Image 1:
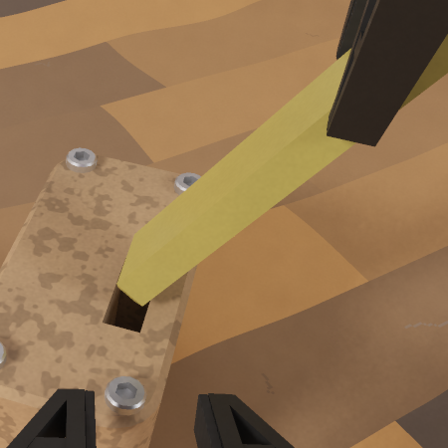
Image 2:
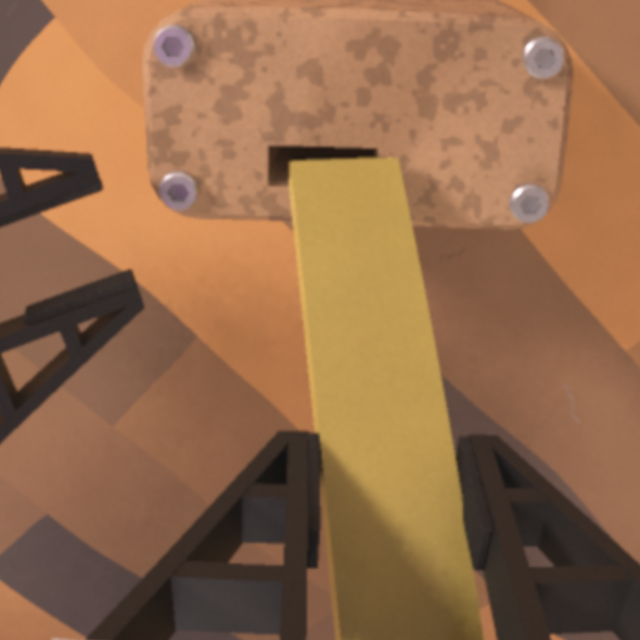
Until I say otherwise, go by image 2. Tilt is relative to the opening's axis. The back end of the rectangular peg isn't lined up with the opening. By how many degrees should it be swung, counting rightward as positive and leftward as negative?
-10°

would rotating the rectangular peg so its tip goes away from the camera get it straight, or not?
yes

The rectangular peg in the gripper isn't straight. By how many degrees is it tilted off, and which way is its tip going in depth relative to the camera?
33°, tip toward the camera

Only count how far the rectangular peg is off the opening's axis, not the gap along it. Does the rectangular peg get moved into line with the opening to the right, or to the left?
left

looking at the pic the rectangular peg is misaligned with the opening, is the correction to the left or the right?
to the left

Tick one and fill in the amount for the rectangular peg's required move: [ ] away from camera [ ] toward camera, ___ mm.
Away from camera, 0.8 mm
